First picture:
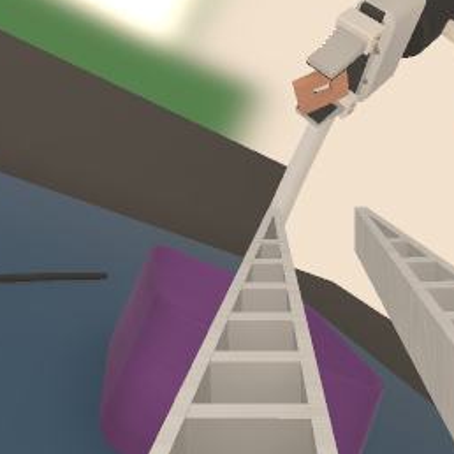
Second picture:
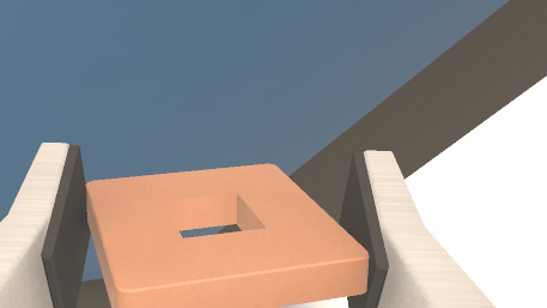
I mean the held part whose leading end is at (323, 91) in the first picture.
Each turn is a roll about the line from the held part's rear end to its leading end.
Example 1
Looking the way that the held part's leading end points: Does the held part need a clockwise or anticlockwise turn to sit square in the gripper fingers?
anticlockwise
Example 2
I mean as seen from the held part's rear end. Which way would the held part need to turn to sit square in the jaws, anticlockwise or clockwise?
anticlockwise
